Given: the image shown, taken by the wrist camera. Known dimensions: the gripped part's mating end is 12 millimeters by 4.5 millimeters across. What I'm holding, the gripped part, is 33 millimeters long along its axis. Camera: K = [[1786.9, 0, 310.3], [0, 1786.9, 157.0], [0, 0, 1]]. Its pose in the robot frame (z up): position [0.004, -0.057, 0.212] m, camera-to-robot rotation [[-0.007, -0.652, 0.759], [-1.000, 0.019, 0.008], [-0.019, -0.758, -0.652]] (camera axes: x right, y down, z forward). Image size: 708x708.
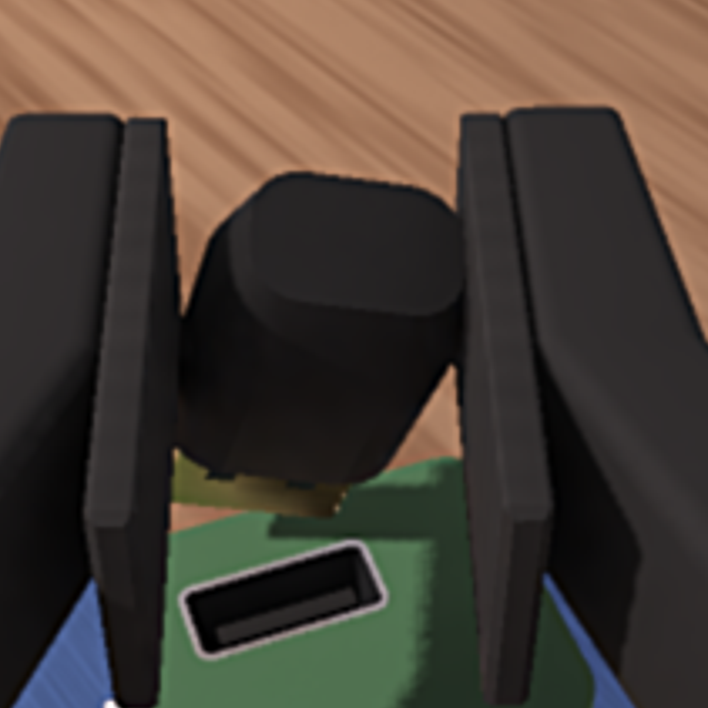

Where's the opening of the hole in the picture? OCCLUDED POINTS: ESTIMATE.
[283, 598]
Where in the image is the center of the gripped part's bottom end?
[247, 480]
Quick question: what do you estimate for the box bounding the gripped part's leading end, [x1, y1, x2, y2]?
[157, 440, 333, 520]
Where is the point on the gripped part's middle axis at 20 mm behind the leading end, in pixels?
[308, 349]
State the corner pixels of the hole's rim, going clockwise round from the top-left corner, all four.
[182, 594], [358, 542], [385, 602], [203, 657]
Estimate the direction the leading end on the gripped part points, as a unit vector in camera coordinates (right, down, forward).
[-0.21, 0.53, 0.82]
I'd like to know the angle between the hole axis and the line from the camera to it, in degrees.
36
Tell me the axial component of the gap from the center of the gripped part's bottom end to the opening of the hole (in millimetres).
6
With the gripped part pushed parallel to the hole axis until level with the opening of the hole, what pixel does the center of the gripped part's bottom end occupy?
[250, 531]
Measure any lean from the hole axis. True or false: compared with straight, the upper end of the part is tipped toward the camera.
True
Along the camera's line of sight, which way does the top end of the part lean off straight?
Toward the camera
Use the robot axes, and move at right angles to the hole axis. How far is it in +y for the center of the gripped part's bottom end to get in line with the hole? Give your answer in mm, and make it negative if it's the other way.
-2
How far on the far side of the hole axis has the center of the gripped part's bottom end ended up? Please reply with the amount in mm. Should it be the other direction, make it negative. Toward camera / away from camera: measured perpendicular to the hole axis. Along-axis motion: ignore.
+6
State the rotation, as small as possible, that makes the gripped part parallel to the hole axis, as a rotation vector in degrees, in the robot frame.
[-13, 16, 0]
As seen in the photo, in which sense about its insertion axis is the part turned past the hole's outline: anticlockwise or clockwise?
clockwise
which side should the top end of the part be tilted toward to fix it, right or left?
left
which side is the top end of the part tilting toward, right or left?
right
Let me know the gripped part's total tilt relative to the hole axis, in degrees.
21
